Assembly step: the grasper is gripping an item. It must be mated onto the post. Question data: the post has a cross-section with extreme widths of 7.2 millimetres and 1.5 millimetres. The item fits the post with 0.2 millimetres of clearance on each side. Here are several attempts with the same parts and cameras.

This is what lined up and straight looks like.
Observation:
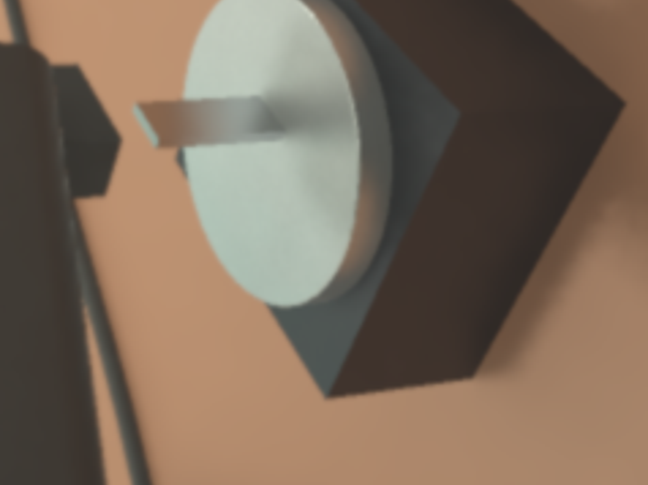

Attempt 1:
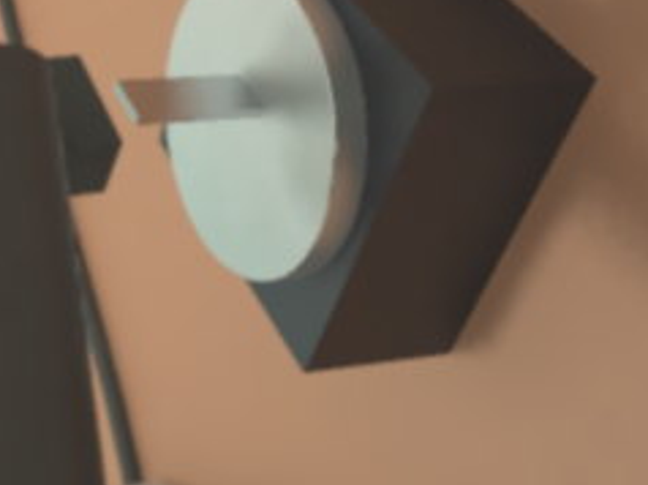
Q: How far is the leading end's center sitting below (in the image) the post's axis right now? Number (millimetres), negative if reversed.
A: 2
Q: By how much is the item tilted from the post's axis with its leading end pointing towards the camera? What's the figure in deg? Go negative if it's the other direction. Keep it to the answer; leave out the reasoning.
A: 0
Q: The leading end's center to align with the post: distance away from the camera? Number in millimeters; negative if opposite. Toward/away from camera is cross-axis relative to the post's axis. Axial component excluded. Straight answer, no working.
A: 3
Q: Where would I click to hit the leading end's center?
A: (92, 122)
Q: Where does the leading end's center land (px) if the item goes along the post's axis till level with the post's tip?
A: (136, 119)
